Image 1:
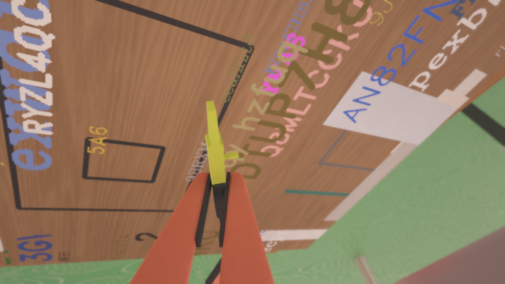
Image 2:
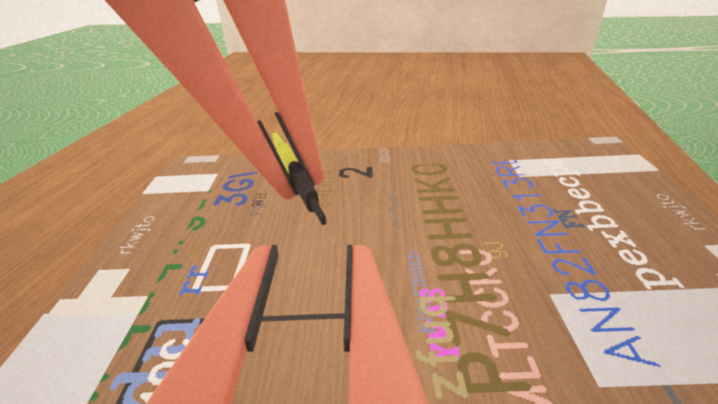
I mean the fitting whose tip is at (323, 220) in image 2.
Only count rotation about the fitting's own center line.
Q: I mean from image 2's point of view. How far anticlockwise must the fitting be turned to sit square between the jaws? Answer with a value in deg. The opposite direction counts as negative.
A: +14
